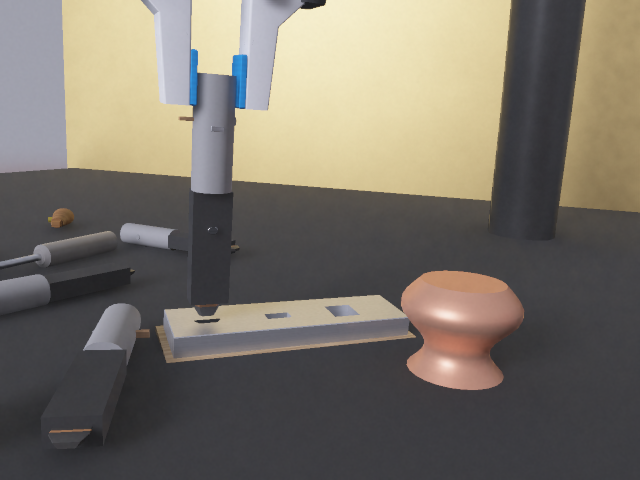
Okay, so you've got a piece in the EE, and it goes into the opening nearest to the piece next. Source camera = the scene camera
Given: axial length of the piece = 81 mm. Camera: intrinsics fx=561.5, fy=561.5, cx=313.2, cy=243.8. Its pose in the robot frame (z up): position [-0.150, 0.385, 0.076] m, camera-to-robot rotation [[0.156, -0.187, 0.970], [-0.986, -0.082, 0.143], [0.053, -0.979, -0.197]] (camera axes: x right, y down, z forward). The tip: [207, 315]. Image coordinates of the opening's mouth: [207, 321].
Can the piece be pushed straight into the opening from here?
Yes. It's lined up and straight, so push it straight in.

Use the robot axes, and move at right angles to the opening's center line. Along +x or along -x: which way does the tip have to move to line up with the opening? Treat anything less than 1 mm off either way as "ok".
ok

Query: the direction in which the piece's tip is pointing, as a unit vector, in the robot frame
[0.06, 0.04, -1.00]

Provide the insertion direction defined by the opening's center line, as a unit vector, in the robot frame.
[0.06, 0.04, -1.00]

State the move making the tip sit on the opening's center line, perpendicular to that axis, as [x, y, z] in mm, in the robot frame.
[0.0, -0.3, 0.0]
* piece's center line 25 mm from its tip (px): [209, 247]
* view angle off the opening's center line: 66.5°
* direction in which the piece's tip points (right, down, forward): [-0.08, 0.96, 0.26]
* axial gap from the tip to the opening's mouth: 2.2 mm
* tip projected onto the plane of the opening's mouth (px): [206, 321]
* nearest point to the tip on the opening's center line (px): [207, 315]
